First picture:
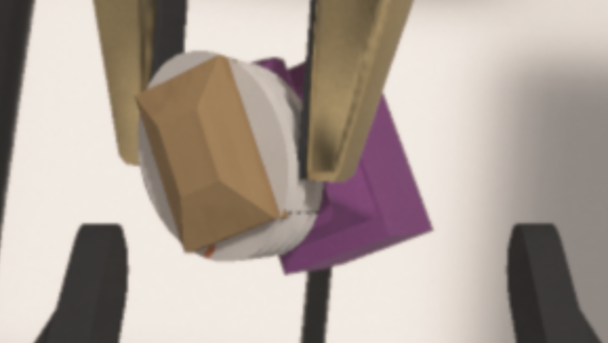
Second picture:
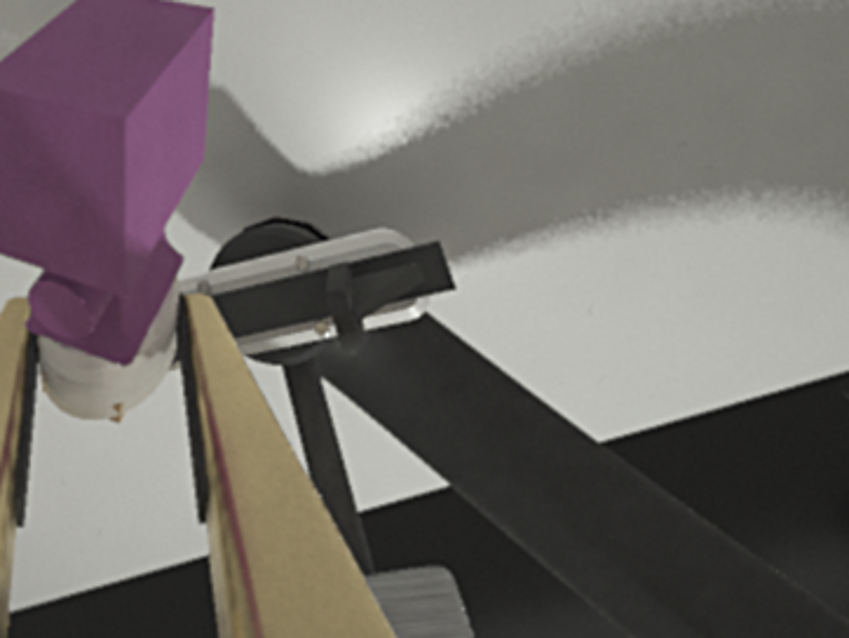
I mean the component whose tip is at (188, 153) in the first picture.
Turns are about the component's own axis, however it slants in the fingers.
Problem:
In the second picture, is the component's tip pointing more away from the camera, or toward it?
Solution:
away
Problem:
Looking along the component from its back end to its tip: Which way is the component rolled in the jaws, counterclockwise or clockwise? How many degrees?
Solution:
25° clockwise
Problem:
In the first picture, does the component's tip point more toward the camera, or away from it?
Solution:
toward
